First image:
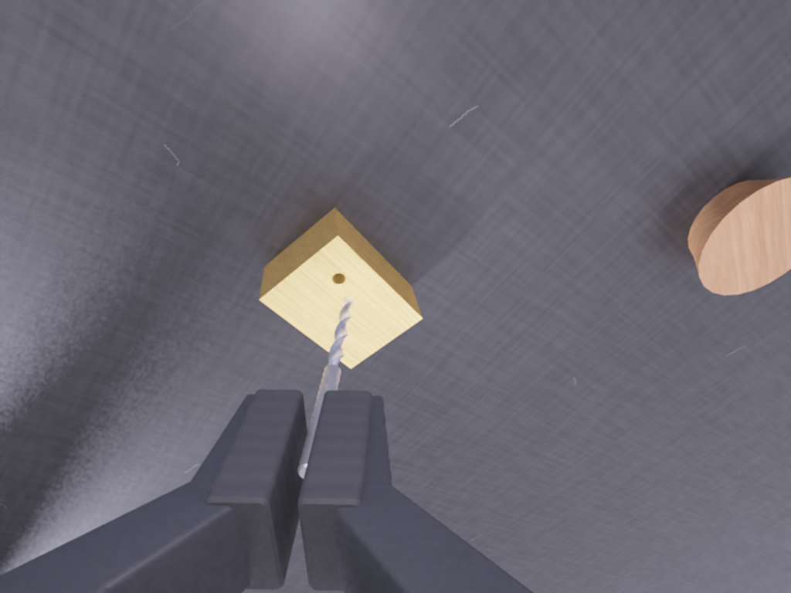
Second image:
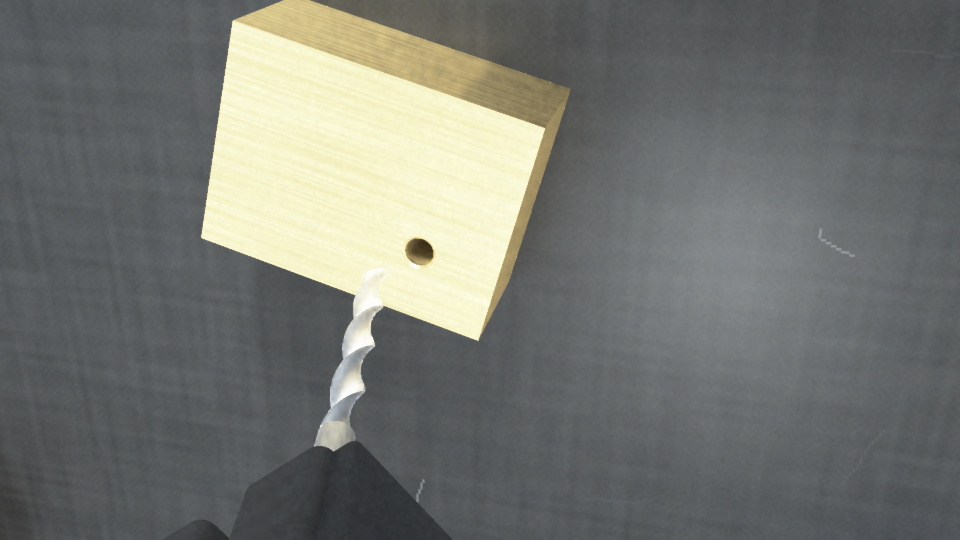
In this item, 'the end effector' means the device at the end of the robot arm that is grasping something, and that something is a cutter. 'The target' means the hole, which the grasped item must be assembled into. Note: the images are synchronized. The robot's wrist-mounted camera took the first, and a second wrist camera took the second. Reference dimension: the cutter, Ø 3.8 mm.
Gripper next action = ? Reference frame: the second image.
Swing the cutter's rear end 13° left, pivoting on its leading end. Shift the cutter 3.3 mm right. Then guide it straight in.
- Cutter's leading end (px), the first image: (349,299)
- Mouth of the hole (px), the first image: (339,279)
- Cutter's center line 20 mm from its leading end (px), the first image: (341,334)
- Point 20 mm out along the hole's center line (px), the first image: (343,318)
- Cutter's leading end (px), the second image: (375,274)
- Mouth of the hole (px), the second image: (418,253)
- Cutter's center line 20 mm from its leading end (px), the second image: (356,353)
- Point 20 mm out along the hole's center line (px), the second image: (369,317)
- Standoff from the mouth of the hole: 8.4 mm
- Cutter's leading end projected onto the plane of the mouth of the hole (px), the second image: (396,249)
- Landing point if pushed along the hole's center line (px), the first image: (347,284)
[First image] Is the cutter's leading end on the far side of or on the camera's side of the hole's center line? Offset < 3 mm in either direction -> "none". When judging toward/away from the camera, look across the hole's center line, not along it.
none
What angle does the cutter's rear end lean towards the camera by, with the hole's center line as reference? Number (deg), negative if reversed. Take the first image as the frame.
+9
